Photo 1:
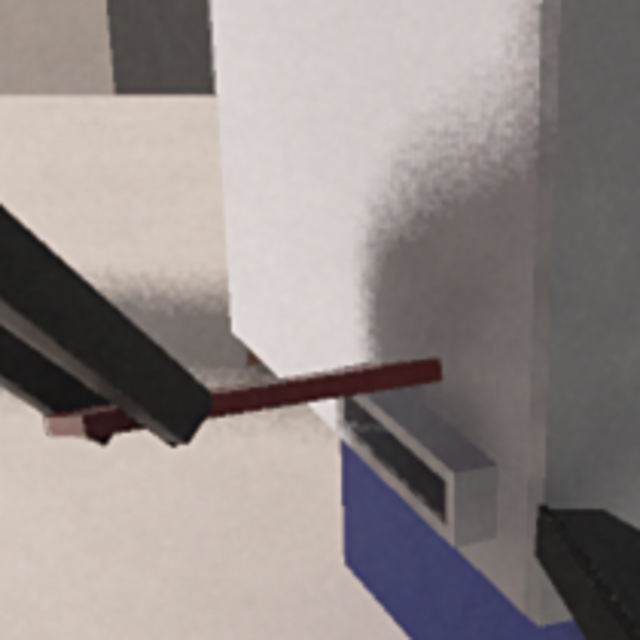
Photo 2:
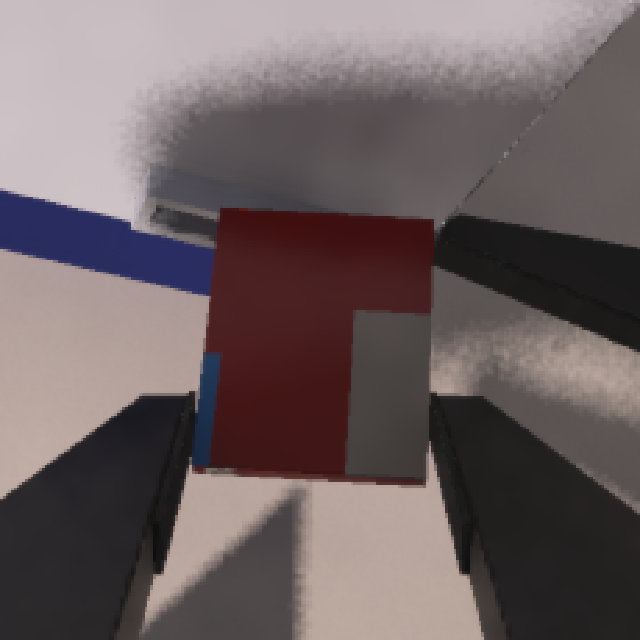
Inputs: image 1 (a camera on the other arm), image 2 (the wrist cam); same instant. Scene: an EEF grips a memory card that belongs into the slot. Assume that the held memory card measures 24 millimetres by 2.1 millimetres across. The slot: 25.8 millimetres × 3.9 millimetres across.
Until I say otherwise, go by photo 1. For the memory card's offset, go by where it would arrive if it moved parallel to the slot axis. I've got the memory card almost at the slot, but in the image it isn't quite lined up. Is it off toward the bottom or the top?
top
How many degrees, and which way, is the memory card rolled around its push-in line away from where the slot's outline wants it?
21° counterclockwise.
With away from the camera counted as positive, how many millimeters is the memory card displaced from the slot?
-8 mm
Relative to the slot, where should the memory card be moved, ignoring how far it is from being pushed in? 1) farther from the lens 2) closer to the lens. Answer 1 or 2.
1
